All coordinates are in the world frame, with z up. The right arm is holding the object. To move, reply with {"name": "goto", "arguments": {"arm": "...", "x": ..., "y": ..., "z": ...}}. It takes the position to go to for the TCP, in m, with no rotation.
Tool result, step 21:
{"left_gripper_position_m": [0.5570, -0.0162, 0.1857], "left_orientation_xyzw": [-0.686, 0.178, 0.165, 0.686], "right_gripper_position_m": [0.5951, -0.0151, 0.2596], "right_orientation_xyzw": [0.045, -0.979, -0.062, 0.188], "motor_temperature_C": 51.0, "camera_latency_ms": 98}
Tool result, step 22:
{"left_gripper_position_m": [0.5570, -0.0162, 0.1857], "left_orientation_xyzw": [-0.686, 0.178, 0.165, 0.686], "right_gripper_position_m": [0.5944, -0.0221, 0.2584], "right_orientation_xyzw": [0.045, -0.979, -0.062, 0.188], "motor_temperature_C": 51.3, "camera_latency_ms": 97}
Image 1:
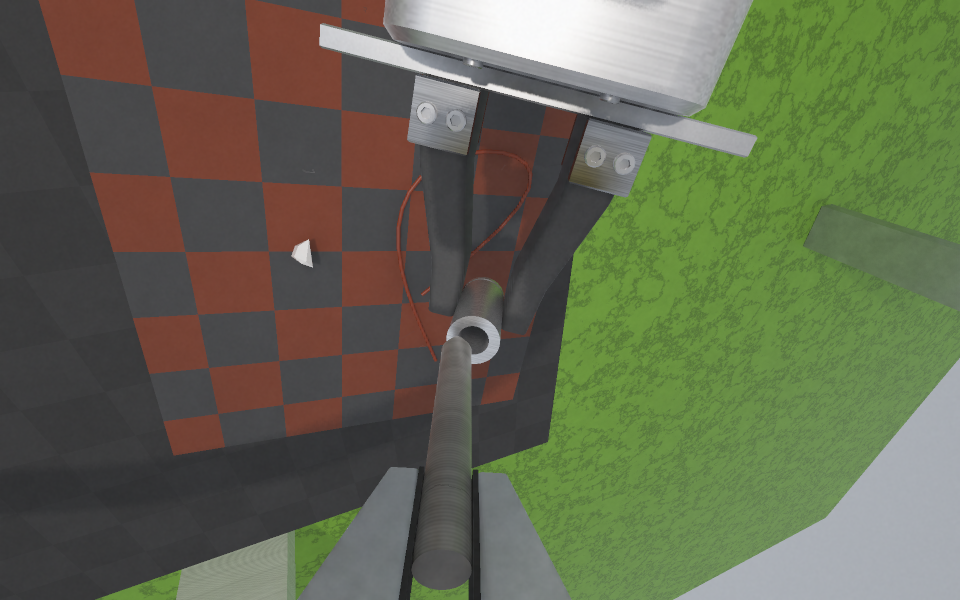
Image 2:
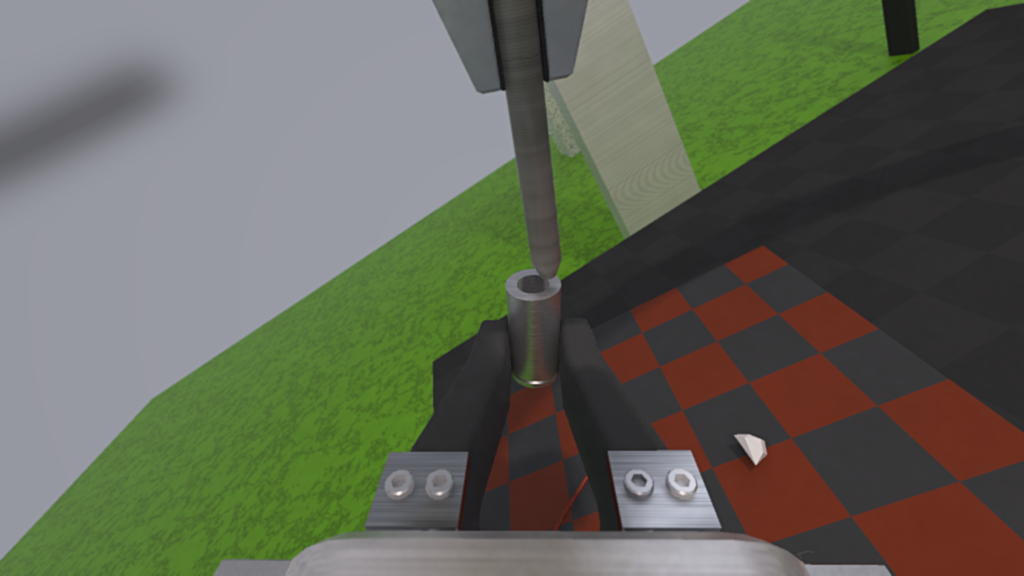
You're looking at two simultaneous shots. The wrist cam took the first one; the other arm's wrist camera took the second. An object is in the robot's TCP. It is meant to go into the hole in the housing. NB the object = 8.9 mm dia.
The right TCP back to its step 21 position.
{"name": "goto", "arguments": {"arm": "right", "x": 0.5951, "y": -0.0151, "z": 0.2596}}
